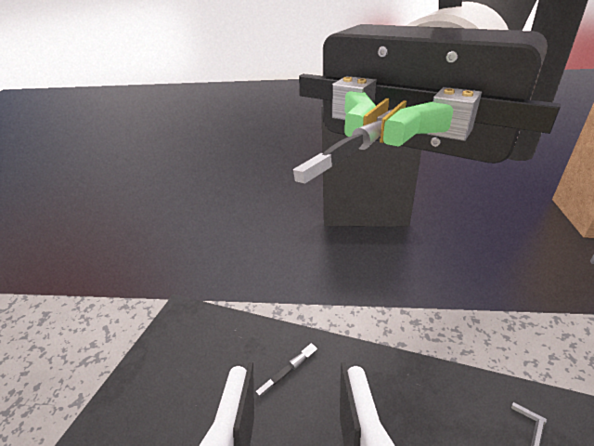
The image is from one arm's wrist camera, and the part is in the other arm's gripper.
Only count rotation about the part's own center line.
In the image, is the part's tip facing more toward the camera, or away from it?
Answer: toward
